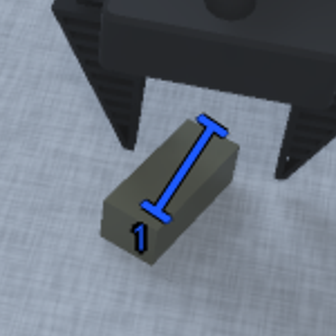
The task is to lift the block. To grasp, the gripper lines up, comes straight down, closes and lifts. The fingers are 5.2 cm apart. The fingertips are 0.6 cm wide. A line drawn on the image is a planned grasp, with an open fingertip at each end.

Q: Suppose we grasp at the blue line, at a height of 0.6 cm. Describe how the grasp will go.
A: A finger hits the block on the way in.
